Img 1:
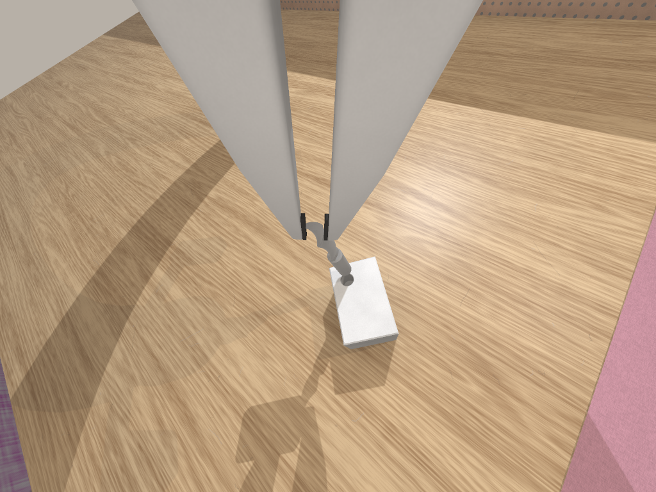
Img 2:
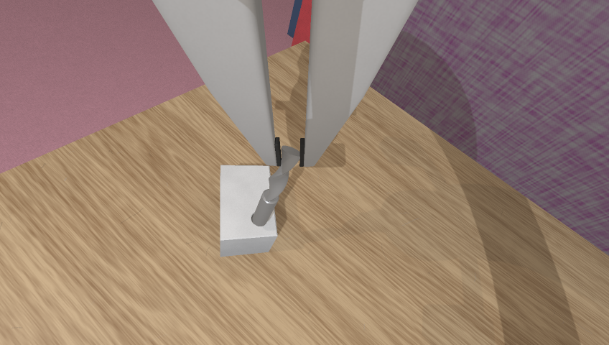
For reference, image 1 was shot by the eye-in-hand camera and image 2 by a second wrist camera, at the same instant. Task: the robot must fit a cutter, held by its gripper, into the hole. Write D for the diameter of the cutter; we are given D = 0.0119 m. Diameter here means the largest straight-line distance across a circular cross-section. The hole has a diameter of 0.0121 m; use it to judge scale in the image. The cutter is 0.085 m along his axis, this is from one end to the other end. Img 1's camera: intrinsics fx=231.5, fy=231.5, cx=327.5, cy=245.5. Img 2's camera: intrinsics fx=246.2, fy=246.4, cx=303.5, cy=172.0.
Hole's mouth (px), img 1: (346, 279)
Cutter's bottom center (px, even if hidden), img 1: (345, 269)
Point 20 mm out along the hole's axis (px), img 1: (343, 271)
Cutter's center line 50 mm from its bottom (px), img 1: (330, 249)
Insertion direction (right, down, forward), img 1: [0.21, 0.45, 0.87]
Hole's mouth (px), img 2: (258, 218)
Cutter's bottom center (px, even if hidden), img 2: (259, 220)
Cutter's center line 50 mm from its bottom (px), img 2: (275, 186)
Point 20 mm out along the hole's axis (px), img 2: (262, 208)
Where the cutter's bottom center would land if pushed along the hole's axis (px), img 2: (258, 224)
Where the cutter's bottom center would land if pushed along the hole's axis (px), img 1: (346, 273)
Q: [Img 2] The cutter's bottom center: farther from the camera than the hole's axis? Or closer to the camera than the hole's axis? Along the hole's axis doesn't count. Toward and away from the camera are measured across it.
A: Closer
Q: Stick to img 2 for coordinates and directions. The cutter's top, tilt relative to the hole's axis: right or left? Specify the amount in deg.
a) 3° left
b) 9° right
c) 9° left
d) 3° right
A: d
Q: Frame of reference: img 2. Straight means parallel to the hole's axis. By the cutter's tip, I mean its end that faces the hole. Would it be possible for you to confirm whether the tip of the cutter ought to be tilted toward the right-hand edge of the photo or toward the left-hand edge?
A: It ought to be tilted toward the right-hand edge.
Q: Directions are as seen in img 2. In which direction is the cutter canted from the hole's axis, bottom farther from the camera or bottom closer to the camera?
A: Closer
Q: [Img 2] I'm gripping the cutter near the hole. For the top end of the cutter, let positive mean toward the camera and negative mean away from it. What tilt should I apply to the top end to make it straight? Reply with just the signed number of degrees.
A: 5
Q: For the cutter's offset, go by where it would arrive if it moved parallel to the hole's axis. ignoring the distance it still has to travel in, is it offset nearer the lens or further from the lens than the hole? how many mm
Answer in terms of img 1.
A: further from the lens, 5.5 mm
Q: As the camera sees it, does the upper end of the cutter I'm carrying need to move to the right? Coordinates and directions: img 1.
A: Yes
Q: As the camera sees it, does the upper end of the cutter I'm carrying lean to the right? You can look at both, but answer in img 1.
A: No
